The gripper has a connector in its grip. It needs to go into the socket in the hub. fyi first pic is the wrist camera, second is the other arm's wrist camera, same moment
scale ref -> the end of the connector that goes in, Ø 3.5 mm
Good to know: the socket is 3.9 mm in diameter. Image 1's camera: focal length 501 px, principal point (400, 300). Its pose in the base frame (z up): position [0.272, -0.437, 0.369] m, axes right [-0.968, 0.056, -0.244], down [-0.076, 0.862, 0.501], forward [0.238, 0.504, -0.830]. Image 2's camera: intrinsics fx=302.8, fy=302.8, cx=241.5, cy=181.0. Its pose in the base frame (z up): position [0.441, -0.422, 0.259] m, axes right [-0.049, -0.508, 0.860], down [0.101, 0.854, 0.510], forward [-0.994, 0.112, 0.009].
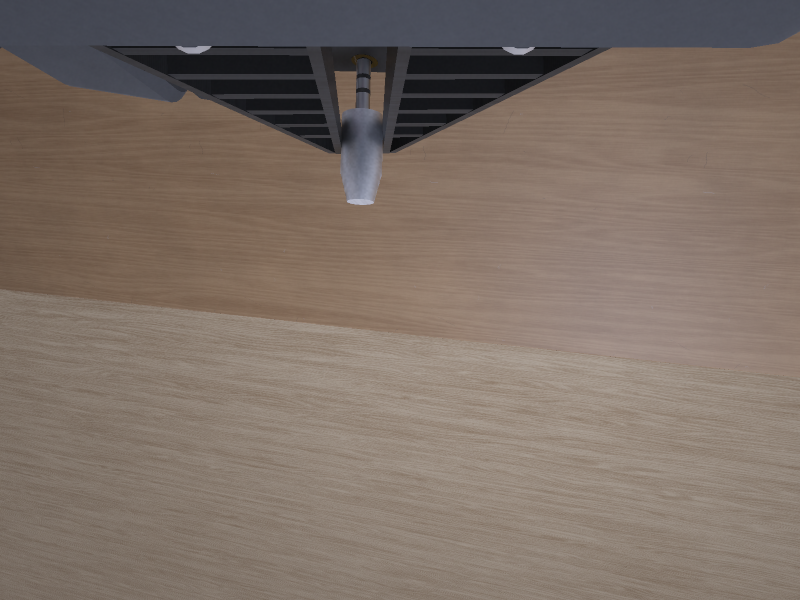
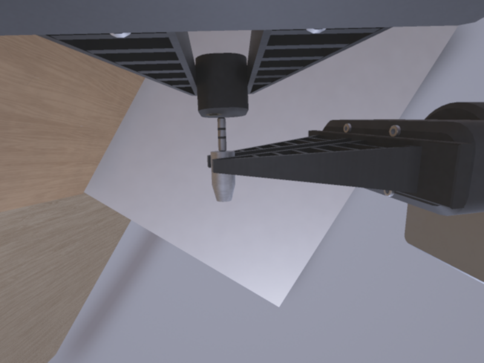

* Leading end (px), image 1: (363, 59)
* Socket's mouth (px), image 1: (364, 61)
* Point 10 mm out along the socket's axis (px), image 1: (360, 100)
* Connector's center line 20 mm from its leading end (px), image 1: (362, 140)
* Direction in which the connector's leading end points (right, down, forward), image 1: [0.02, -1.00, 0.02]
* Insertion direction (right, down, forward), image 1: [0.09, -1.00, 0.03]
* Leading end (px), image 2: (221, 117)
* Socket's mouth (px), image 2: (213, 114)
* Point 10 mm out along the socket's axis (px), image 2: (214, 139)
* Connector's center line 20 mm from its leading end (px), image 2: (223, 165)
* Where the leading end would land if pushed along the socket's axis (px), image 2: (221, 114)
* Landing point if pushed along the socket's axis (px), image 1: (364, 54)

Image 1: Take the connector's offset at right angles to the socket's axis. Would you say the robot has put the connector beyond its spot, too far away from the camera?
No

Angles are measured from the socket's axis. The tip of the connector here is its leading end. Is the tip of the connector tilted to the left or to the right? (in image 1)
The tip is tilted to the left.

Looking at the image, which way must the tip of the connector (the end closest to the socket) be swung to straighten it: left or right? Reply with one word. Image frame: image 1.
right

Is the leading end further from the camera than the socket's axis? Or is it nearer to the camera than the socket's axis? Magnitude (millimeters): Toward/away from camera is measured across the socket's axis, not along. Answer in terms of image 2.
Further, 0.5 mm
